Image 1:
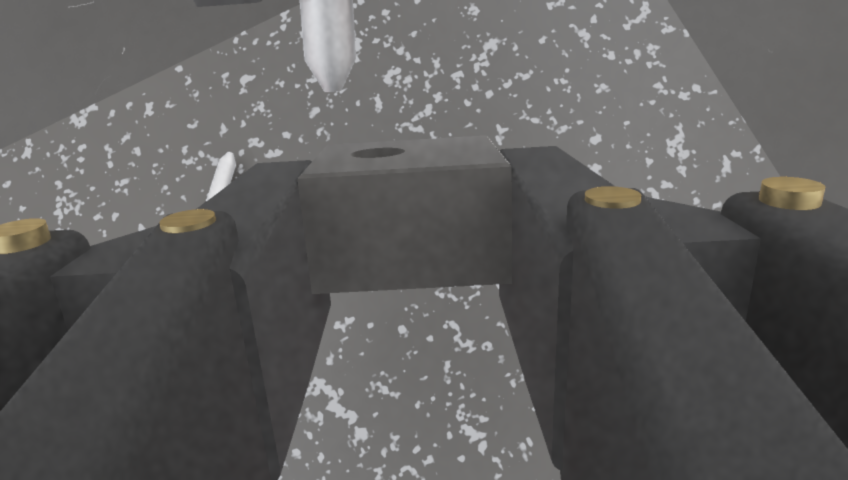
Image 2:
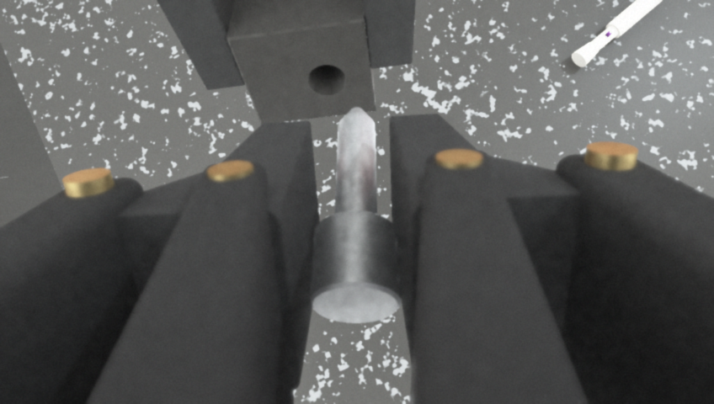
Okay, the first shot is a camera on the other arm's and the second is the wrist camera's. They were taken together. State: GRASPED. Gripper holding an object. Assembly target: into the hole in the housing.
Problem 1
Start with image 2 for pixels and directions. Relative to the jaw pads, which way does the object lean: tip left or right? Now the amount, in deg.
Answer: 2° right

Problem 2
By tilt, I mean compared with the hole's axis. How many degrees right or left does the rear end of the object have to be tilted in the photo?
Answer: 2° right.

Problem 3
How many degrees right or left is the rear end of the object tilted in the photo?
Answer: 2° left.

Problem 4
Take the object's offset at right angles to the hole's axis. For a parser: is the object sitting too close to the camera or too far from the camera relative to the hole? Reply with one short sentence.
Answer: It is too far from the camera.

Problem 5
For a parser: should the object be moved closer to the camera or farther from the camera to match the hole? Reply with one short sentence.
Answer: It should be moved closer to the camera.
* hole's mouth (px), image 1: [377, 152]
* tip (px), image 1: [332, 91]
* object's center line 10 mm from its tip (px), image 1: [327, 15]
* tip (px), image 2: [356, 111]
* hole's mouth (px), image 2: [327, 80]
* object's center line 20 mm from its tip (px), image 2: [356, 191]
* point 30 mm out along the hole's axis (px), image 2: [325, 195]
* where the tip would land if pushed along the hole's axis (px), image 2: [355, 82]
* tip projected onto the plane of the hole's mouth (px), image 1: [339, 153]
